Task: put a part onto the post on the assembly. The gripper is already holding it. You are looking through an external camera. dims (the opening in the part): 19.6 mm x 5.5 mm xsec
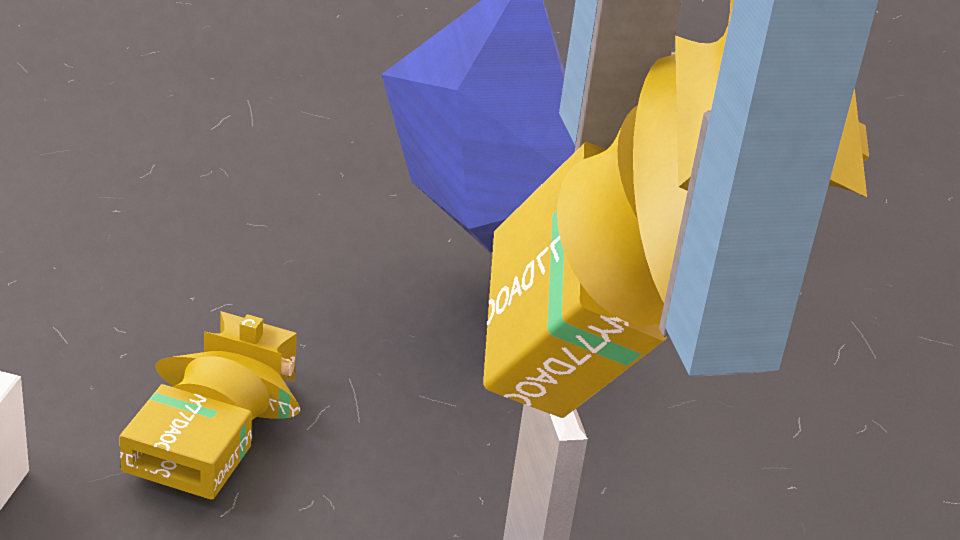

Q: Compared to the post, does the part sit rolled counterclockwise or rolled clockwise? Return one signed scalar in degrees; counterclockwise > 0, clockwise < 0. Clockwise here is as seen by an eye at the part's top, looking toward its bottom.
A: -9

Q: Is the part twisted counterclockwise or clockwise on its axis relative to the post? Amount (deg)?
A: 9° clockwise

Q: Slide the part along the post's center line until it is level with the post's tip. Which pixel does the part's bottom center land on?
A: [517, 396]

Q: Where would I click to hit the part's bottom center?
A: [528, 322]

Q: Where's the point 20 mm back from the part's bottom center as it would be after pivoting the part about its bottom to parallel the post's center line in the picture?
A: [546, 200]

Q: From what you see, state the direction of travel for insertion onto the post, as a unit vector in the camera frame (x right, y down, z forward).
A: [-0.10, 0.81, 0.57]

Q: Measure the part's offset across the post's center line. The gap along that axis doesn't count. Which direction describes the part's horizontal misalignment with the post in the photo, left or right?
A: Left

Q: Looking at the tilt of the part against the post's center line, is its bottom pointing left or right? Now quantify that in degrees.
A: 28° left

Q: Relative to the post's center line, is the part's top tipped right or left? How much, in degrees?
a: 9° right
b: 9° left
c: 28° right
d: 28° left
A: c

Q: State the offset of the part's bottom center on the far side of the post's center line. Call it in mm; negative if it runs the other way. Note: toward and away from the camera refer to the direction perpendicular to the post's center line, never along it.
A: -2

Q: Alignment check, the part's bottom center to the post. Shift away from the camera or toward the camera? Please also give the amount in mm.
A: 2 mm away

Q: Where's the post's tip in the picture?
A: [559, 392]

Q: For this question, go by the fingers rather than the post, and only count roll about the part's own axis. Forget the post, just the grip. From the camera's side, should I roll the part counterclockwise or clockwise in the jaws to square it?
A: counterclockwise

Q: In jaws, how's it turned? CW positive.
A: +5°

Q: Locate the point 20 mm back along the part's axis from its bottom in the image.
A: [611, 249]

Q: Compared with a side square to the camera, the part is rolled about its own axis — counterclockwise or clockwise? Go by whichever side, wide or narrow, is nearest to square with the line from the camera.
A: Counterclockwise

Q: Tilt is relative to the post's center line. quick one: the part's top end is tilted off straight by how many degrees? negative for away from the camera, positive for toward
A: +15°

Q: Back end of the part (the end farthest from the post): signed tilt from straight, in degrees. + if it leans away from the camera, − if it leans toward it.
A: -15°

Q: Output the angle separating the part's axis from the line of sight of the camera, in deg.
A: 46
